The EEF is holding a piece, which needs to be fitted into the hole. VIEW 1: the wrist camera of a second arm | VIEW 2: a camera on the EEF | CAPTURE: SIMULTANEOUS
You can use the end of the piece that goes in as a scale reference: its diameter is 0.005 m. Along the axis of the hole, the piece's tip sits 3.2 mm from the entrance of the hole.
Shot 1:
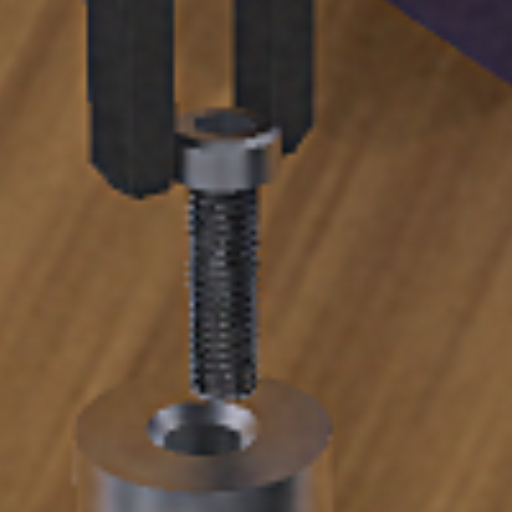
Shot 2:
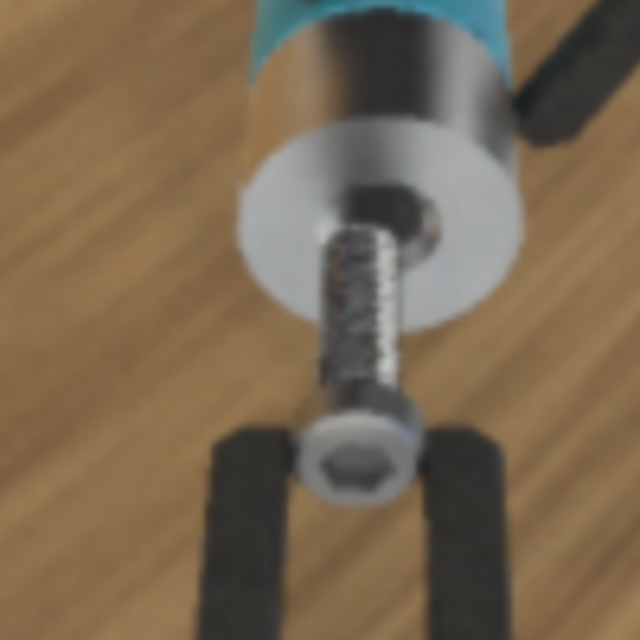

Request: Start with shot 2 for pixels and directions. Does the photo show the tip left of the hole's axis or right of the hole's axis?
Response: Left
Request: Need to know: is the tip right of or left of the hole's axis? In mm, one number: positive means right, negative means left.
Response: -1.2
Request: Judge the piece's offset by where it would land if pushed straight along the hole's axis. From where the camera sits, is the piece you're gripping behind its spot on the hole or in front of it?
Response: In front
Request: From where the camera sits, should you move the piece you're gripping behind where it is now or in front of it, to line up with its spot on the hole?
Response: Behind
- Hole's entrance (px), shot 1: (202, 427)
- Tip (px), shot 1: (223, 387)
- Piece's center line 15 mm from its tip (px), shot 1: (223, 193)
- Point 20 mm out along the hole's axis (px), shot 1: (202, 169)
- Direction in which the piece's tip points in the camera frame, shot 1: [0.03, 0.98, 0.18]
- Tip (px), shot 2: (360, 250)
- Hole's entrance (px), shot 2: (380, 229)
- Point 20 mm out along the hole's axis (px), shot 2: (379, 438)
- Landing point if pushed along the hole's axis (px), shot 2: (361, 219)
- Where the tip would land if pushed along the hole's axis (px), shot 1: (223, 426)
